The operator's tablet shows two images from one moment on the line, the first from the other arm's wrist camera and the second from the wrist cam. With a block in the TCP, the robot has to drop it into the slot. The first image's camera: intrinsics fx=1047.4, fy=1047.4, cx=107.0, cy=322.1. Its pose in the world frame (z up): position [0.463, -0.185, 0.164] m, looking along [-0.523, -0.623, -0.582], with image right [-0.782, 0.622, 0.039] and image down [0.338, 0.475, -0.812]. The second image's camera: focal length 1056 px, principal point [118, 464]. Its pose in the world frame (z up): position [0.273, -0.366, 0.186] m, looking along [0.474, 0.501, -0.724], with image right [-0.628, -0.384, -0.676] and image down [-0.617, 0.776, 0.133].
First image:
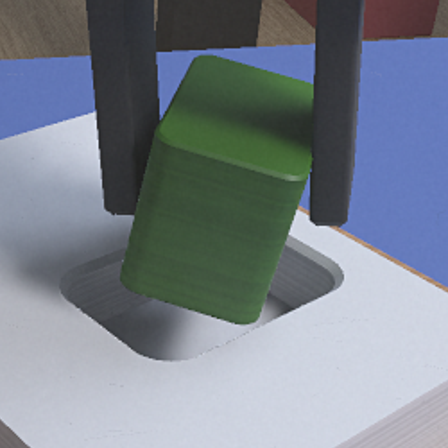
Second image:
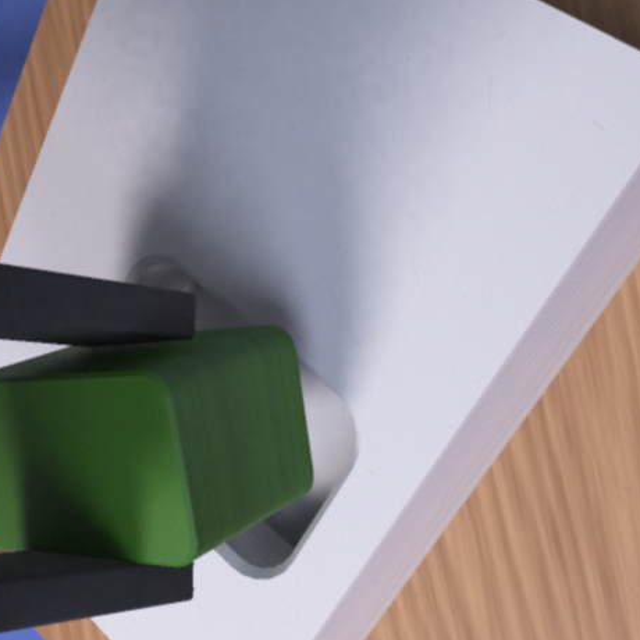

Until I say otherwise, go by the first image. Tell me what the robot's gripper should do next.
Tilt the block's tail end 9° left, pivoting on its leading end. Twist it 37° clockwise, as seen from its tail end. Then slide it straight in.
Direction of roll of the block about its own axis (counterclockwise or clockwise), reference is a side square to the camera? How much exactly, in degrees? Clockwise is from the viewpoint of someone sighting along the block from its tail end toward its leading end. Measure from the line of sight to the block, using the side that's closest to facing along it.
1° clockwise
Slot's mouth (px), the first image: [203, 278]
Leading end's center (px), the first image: [204, 251]
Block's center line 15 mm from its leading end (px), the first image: [226, 179]
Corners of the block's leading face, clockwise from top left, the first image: [164, 186], [278, 220], [252, 329], [118, 287]
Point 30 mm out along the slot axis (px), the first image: [220, 127]
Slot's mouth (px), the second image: [204, 414]
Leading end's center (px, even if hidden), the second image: [189, 413]
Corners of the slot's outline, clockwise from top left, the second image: [147, 246], [368, 425], [265, 589], [75, 404]
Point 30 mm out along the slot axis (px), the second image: [63, 436]
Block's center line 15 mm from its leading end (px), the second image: [124, 441]
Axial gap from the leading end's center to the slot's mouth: 5.1 mm
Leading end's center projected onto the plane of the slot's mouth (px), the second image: [210, 410]
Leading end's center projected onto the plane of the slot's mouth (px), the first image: [202, 275]
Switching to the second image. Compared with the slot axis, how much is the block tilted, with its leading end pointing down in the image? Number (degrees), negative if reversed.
-9
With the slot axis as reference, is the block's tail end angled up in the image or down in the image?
Down
